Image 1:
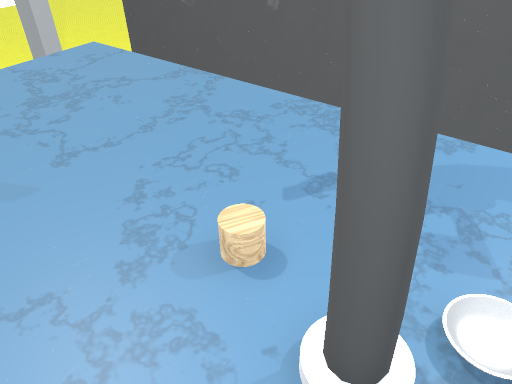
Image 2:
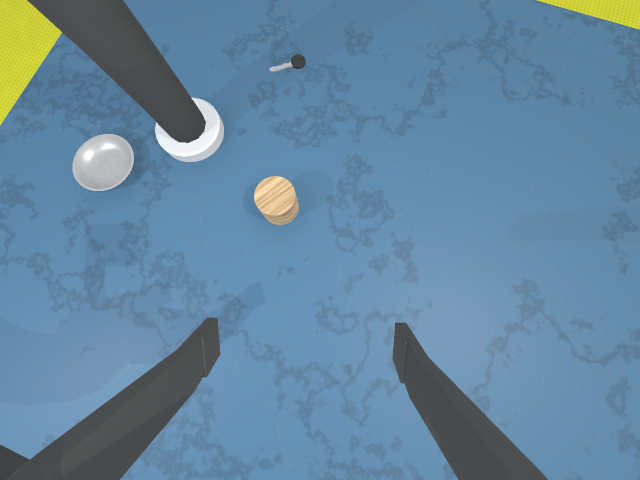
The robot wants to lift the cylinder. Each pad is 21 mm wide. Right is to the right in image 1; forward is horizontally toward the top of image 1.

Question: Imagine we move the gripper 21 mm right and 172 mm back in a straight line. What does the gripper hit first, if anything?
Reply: Nothing
